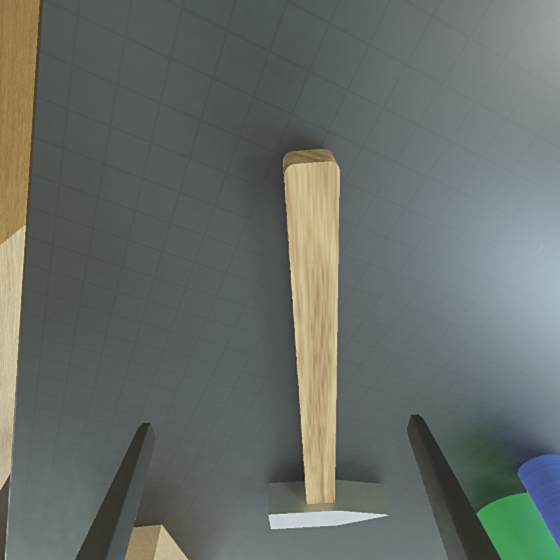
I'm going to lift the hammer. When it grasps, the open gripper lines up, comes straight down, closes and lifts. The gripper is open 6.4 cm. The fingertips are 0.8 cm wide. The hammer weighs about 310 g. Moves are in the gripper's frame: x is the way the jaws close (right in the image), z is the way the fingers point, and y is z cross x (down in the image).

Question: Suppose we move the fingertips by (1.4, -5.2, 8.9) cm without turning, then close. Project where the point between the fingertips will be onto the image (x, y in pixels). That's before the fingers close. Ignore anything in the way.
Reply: (311, 125)

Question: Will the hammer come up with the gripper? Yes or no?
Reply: No
